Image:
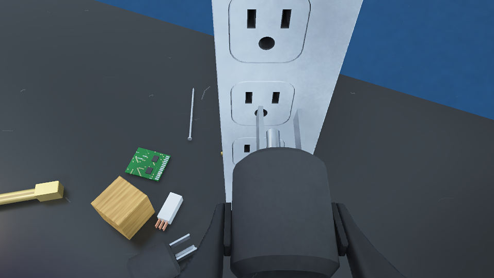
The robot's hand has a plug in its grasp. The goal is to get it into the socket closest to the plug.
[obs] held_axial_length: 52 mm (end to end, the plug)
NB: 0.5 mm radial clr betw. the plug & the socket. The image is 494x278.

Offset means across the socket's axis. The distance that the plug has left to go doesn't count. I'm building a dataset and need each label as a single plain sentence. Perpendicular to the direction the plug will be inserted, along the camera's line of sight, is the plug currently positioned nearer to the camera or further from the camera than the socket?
It is positioned further from the camera.
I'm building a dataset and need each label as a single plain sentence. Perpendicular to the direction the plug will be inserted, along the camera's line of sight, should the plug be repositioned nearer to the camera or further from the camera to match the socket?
It should be repositioned nearer to the camera.
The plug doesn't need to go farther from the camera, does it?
No, it doesn't.
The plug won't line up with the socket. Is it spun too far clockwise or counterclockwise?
It's spun 5.0° too far clockwise.
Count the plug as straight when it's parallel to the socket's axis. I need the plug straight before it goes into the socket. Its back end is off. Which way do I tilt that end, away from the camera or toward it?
Toward the camera.
